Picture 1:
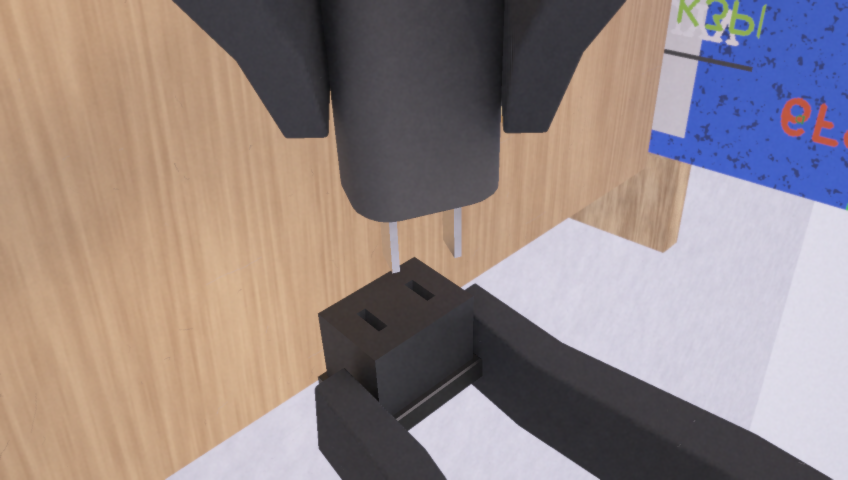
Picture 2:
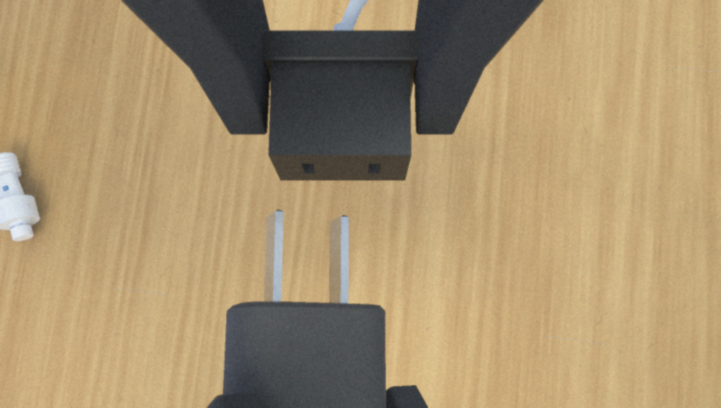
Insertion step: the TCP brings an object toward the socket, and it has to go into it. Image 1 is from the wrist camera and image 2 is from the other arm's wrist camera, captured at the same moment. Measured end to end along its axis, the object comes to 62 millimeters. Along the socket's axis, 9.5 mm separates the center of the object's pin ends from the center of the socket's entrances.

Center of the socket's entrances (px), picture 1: [396, 304]
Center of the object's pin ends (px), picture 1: [422, 256]
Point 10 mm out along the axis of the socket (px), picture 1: [393, 266]
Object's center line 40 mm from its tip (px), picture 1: [414, 68]
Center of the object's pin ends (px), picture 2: [307, 215]
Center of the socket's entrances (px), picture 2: [341, 168]
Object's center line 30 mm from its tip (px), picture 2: [304, 379]
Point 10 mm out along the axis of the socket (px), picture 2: [341, 219]
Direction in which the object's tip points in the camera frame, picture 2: [0.00, -0.98, 0.22]
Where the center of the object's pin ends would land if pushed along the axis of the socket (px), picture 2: [308, 166]
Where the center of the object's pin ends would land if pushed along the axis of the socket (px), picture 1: [423, 293]
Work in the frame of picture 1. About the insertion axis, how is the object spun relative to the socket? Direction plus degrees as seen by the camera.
CW 22.8°
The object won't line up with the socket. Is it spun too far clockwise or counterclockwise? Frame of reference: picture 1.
It's spun 22.8° too far clockwise.
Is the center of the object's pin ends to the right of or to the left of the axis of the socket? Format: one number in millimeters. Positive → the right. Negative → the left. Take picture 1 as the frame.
5.7
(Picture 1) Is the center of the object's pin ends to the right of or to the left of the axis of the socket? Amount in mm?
Right, 5.7 mm
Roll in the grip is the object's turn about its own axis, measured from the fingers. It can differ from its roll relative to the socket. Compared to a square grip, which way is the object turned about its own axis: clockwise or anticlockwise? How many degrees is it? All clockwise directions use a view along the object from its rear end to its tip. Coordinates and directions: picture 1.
Anticlockwise, 19.9 deg
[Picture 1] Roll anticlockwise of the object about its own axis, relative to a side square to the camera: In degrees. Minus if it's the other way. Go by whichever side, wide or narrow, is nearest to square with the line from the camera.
18.0
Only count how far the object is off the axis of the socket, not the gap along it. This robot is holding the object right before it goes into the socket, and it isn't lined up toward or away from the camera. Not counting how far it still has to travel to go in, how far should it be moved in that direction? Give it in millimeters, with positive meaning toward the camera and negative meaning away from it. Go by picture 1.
+3.0 mm
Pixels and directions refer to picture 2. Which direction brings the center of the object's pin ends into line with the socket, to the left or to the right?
Right
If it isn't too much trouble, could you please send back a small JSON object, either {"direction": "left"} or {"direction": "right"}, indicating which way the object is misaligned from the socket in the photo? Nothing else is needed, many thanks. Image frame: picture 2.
{"direction": "left"}
